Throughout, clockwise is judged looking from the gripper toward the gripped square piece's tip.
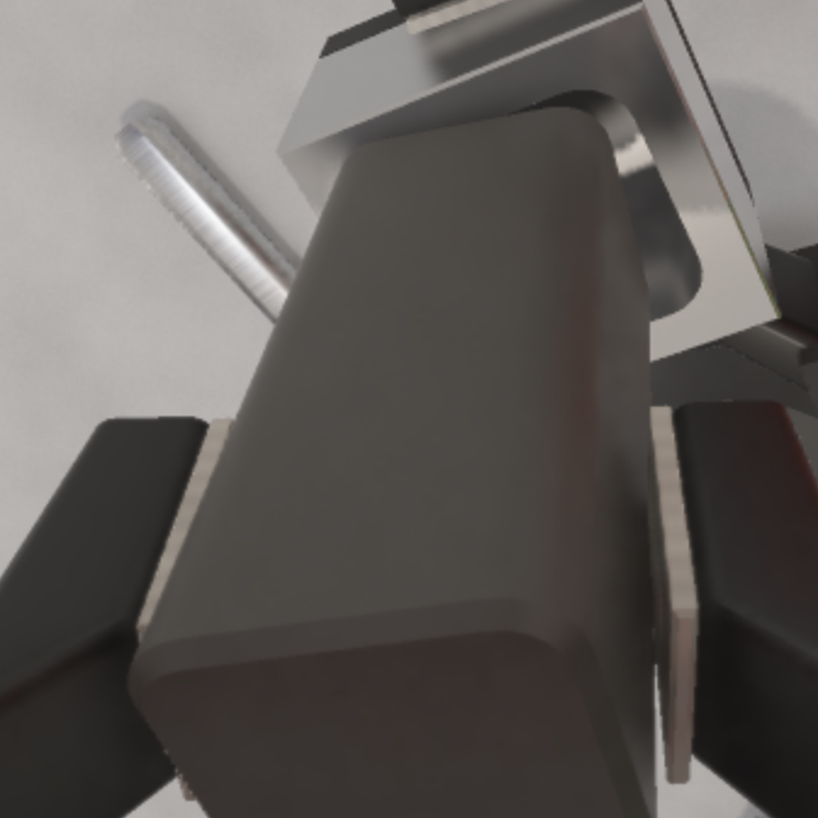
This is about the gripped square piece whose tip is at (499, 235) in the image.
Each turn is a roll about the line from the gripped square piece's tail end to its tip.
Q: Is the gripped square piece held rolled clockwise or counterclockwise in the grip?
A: Counterclockwise
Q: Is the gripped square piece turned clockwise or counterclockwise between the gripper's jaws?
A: Counterclockwise
